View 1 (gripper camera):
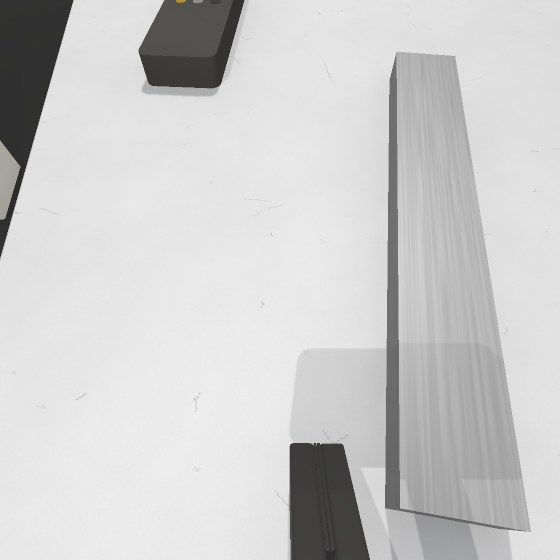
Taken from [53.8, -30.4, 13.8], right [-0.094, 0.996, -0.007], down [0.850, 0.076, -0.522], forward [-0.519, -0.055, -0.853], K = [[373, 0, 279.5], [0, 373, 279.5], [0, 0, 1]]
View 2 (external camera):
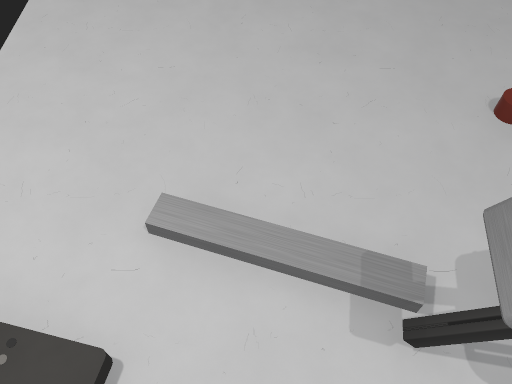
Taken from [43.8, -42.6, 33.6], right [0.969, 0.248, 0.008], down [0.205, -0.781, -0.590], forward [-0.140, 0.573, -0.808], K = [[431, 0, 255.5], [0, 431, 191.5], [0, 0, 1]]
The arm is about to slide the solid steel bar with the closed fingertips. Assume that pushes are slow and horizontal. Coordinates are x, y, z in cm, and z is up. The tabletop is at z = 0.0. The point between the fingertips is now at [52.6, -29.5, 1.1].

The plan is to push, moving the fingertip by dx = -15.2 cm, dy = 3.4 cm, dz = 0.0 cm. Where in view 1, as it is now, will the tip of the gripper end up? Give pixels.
[394, 144]

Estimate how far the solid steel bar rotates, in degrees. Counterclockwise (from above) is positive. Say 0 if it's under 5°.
0
